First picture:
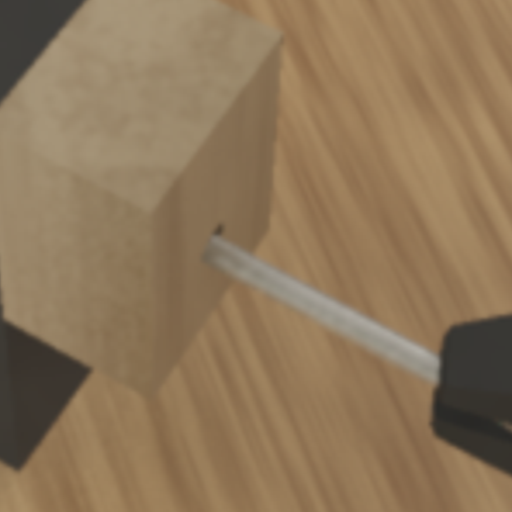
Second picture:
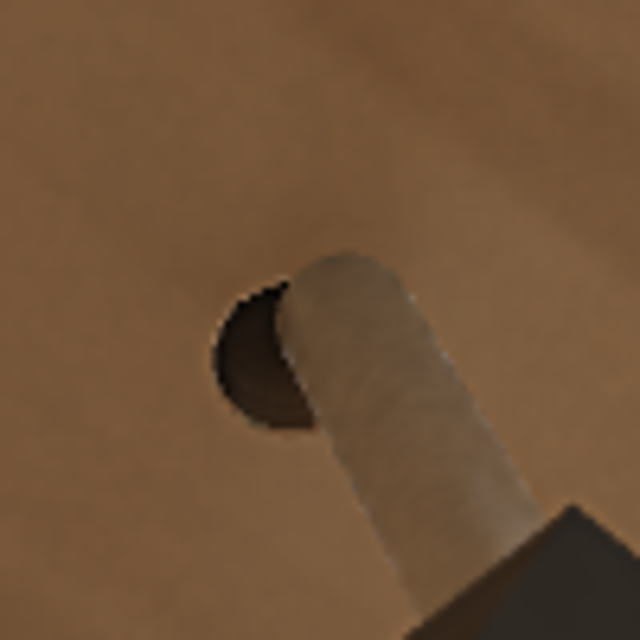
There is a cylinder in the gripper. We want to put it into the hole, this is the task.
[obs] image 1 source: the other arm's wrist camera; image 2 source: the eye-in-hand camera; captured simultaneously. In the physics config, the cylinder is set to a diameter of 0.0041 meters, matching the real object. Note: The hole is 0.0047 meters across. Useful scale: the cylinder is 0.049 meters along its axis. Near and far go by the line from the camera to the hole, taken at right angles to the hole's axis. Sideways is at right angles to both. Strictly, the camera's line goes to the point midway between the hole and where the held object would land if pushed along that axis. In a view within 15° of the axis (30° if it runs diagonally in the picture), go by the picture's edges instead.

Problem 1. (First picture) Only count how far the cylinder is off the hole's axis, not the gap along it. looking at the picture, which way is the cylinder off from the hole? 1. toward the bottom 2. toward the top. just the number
1
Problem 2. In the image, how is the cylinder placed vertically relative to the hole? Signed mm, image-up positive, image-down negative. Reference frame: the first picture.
-1.5 mm
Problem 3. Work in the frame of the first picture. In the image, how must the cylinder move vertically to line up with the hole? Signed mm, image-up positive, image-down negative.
+1.5 mm
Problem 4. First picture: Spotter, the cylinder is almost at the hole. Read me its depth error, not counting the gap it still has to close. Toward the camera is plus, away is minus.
+1.2 mm
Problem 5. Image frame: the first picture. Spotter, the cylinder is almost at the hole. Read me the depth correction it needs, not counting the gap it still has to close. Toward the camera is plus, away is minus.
-1.2 mm
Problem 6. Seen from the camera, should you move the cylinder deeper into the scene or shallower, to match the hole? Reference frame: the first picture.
Deeper
